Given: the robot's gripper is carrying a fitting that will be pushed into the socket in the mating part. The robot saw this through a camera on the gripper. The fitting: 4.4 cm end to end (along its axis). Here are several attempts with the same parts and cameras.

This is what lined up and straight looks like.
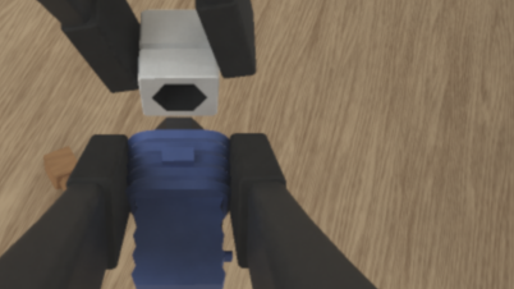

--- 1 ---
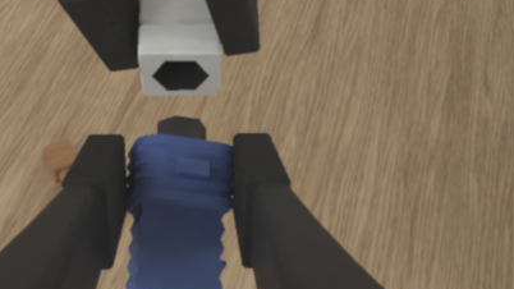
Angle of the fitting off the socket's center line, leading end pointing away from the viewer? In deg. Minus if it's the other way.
-10
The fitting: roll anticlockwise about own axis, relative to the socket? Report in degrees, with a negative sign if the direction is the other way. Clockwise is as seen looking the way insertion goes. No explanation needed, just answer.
-16
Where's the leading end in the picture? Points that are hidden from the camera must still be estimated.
[182, 124]
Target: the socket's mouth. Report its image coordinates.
[180, 76]
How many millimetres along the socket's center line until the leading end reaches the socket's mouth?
12.3 mm

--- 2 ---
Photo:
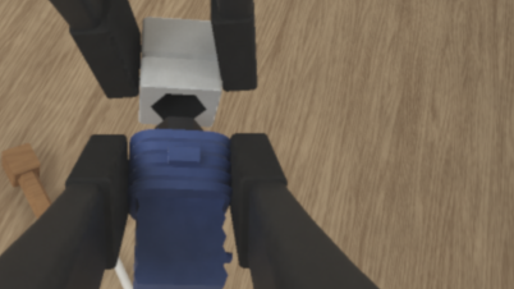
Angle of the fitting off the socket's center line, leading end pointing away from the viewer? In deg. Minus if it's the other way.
0
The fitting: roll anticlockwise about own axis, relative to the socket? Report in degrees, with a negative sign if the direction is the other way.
0
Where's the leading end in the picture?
[179, 127]
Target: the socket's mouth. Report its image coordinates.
[178, 108]
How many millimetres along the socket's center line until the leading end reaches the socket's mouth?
6.1 mm

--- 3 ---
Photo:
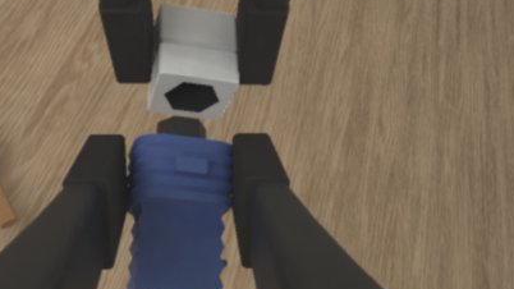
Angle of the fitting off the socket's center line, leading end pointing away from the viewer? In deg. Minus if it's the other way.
-9
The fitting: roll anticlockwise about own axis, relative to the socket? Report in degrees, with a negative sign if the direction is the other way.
0
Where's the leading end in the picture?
[182, 124]
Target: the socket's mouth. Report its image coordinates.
[191, 97]
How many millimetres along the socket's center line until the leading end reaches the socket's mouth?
7.5 mm
